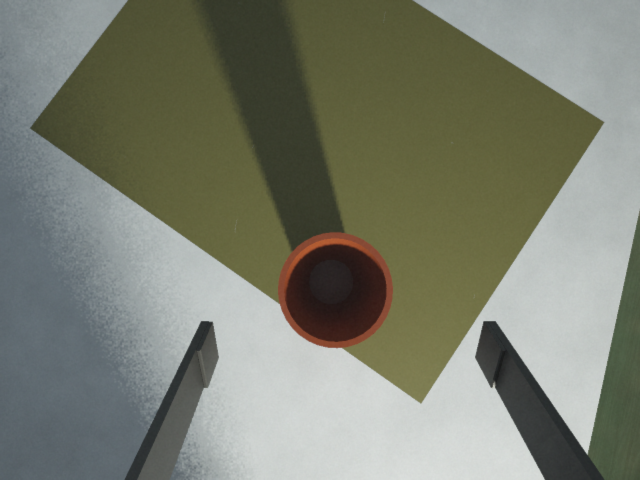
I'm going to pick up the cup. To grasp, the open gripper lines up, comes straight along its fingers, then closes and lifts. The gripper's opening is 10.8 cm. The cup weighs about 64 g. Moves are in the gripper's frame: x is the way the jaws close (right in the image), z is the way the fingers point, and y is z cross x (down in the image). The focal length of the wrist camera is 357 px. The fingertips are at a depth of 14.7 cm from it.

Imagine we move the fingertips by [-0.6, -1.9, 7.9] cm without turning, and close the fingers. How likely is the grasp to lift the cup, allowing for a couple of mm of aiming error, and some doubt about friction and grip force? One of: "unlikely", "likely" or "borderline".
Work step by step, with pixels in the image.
Open fingertips: [237, 222] and [420, 221]
Their height above the table: 10.8 cm
Way in: clear.
The fingers overlap it by 1.3 cm from their tips.
They meet a corner or a slope.
That's too steep for friction to hold.
Answer: unlikely

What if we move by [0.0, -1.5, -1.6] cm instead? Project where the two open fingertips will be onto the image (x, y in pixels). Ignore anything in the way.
[198, 336] and [503, 336]

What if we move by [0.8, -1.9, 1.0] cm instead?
[237, 286] and [497, 285]

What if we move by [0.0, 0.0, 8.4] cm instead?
[252, 248] and [425, 248]

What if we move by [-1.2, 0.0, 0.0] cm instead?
[187, 339] and [449, 339]
